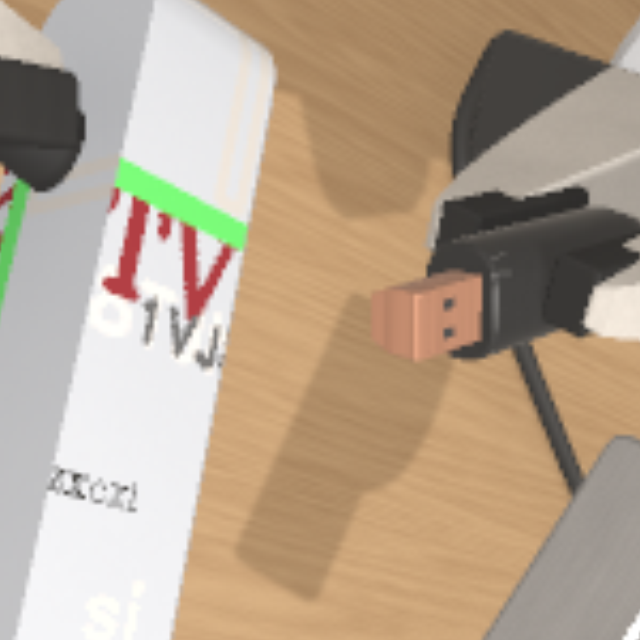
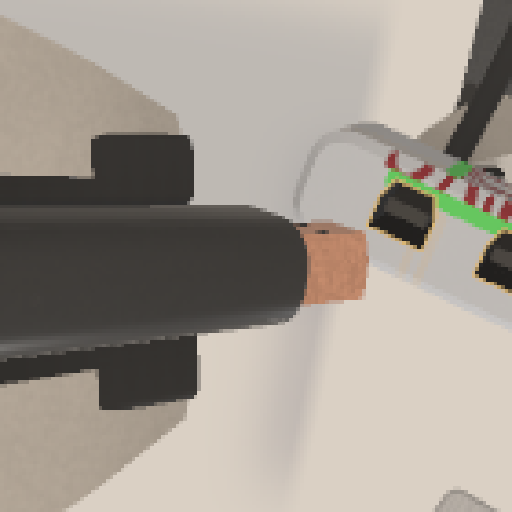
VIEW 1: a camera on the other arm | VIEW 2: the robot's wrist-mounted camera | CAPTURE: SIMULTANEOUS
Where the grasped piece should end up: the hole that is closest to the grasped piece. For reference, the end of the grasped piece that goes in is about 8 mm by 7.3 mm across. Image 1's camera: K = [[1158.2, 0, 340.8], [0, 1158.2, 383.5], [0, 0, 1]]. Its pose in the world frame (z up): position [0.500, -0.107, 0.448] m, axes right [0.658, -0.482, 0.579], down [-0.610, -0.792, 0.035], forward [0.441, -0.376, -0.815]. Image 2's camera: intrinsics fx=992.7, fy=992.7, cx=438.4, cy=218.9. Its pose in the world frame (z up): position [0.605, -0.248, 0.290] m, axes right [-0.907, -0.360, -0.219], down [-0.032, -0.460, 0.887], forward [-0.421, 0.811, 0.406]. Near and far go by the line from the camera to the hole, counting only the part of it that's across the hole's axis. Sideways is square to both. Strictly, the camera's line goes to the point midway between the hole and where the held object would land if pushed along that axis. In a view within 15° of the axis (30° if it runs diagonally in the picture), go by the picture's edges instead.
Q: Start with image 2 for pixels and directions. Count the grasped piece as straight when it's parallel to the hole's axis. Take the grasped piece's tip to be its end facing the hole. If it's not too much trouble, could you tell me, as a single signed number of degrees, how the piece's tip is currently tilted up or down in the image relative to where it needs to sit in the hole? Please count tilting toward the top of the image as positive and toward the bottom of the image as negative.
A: -7°

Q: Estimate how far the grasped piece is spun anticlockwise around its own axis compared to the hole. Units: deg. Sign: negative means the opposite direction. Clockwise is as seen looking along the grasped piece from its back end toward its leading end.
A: +15

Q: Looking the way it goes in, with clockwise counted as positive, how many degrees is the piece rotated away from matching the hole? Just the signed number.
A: -15

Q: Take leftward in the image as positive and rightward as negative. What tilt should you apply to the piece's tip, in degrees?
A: 29°

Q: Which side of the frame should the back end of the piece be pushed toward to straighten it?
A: Right
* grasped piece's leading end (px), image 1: (393, 322)
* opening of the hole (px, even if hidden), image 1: (193, 219)
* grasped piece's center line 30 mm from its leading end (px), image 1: (543, 276)
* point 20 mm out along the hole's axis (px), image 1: (329, 289)
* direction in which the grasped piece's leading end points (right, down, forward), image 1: [-0.70, 0.24, -0.68]
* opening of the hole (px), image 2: (405, 213)
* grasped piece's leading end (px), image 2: (344, 258)
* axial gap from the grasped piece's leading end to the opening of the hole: 31.4 mm
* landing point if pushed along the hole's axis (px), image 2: (404, 212)
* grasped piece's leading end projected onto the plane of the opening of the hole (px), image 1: (192, 218)
